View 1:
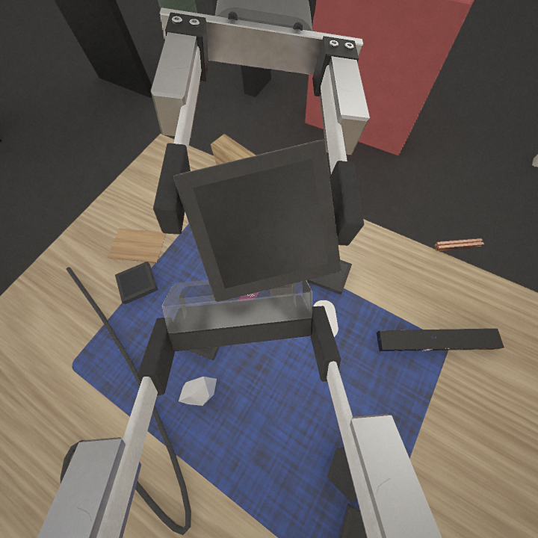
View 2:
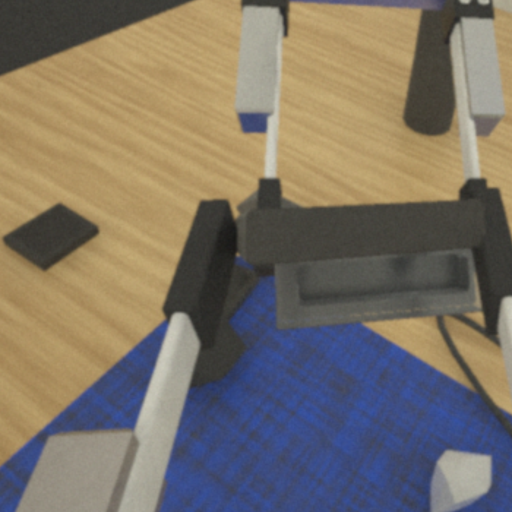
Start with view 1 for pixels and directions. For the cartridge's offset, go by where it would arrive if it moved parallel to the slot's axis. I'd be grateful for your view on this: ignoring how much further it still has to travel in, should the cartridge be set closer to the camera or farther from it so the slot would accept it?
farther
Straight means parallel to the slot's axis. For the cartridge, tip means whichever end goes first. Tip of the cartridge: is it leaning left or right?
Right.
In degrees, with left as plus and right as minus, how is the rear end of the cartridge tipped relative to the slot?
+9°
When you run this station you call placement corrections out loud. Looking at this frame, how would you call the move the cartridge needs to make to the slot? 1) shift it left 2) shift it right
1
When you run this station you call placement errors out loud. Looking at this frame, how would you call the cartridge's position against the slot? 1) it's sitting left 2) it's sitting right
2
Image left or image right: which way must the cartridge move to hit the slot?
Image left
